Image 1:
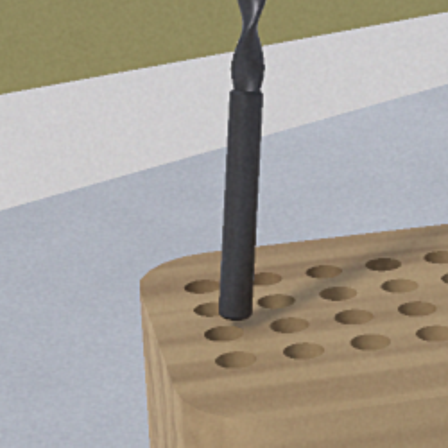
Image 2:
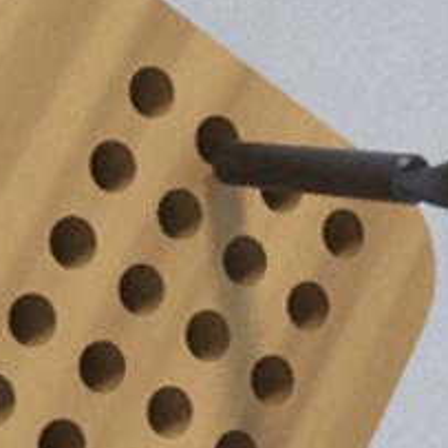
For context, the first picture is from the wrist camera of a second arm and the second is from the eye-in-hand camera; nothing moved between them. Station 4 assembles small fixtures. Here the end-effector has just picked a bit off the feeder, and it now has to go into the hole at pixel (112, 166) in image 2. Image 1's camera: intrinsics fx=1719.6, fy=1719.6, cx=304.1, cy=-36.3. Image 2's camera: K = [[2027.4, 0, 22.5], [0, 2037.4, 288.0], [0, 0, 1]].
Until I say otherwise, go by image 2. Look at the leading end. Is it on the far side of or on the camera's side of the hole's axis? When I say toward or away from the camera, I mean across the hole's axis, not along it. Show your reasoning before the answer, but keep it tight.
Image 2: leading end at (228, 162), hole at (112, 166)
Image 1: leading end at (235, 316), hole at (303, 350)
Let g be the gap along the axis, d the offset away from image 2's camera, and s the offset downward in image 2
s ≈ 1.6 mm
In image 2 it looks 9.8 mm out along the axis: 0.48 g + 0.87 d - 0.01 s = 9.8
In image 1 it looks 4.1 mm out along the axis: 0.92 g + 0.23 d + 0.32 s = 4.1
Solving: g = 1.3 mm, d = 10.6 mm
So: Far side
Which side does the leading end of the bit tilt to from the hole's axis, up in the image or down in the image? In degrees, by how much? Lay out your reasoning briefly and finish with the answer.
Leading end at (228, 162)
20 mm back along its center line: (367, 175)
If it were straight, that would be at (365, 136)
The difference has a component of 39.1 px down in the image
At about 13.01 px/mm, that's 39.1 / 13.01 = 3.0 mm
Its rear end leans asin(3.0 / 20) = 9° that way, so its leading end points up in the image
So: Up, 9°
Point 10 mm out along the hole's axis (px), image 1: (299, 264)
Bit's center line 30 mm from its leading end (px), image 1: (248, 54)
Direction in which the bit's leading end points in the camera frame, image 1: [-0.05, 1.00, 0.07]
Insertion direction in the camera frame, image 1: [0.04, 0.98, 0.18]
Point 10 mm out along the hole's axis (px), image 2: (172, 154)
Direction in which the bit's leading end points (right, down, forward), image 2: [-0.45, -0.10, 0.89]
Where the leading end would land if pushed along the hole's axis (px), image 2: (220, 164)
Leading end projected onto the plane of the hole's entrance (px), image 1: (235, 327)
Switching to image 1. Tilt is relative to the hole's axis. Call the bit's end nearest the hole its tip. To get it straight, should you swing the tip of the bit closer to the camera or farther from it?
farther
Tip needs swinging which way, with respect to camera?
Away from the camera.
